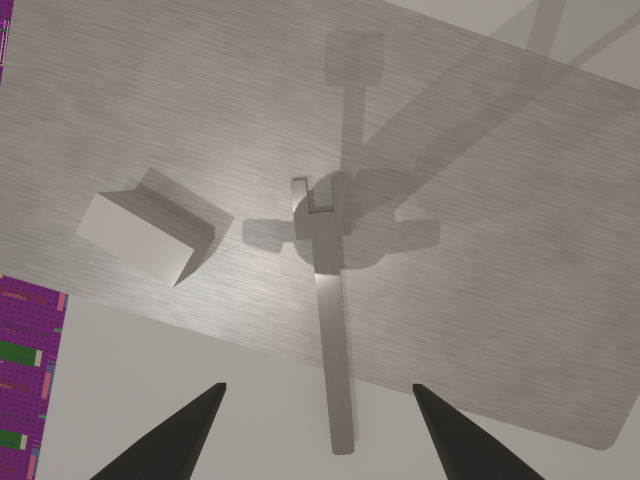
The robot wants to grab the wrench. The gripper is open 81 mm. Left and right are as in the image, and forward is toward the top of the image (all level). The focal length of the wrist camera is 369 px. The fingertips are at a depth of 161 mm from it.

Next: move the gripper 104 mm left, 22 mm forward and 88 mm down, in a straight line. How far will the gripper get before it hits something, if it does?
All the way
